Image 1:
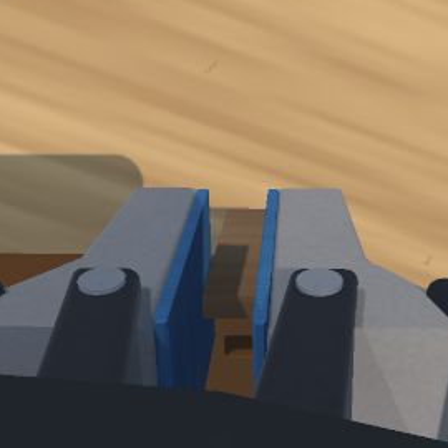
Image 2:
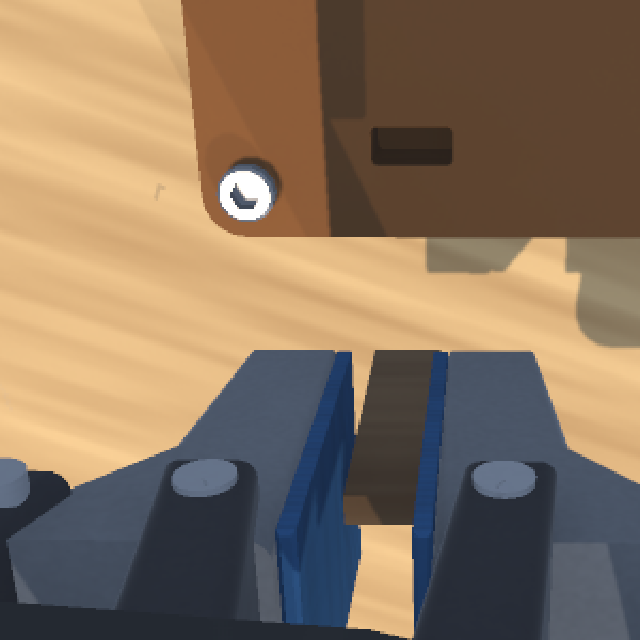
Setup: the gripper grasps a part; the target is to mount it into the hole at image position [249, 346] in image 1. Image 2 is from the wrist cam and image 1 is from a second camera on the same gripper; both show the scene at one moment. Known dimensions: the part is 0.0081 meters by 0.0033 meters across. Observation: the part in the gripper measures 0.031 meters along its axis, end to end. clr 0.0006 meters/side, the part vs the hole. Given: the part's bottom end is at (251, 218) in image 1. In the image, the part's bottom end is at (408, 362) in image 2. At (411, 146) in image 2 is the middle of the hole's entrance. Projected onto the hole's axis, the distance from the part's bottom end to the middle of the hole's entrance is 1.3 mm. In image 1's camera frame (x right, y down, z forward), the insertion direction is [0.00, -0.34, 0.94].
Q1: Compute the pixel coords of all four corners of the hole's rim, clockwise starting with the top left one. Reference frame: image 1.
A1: (224, 335), (274, 336), (275, 356), (225, 356)
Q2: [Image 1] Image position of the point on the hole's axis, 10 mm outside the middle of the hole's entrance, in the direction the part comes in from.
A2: (245, 379)
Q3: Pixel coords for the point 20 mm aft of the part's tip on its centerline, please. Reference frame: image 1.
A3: (241, 269)
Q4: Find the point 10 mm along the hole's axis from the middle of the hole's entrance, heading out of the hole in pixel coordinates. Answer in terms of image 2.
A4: (405, 167)
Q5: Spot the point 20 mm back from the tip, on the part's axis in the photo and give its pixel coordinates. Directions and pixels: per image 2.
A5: (395, 448)
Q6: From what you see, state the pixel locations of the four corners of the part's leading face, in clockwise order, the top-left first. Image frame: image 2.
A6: (374, 349), (441, 350), (441, 374), (375, 373)
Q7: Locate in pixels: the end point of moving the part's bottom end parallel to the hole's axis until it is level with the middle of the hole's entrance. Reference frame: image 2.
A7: (409, 357)
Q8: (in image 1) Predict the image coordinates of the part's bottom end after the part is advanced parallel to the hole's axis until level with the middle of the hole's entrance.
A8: (251, 214)
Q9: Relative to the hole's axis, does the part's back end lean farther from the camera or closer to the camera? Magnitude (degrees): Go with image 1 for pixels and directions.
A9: 2° closer
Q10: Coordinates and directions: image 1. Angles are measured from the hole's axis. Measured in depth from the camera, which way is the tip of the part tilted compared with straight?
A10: Away from the camera
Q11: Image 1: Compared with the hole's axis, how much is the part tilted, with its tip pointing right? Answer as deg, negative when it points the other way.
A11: 0
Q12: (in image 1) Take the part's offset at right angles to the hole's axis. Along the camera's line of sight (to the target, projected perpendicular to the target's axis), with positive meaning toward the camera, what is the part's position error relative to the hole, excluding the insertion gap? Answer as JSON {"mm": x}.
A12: {"mm": 26.2}
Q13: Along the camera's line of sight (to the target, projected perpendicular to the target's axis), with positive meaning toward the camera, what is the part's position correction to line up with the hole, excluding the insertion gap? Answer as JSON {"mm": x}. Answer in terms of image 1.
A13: {"mm": -26.2}
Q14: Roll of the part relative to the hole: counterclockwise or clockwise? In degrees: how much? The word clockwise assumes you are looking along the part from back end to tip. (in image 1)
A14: 0°
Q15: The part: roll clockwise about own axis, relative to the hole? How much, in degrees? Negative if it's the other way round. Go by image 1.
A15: 0
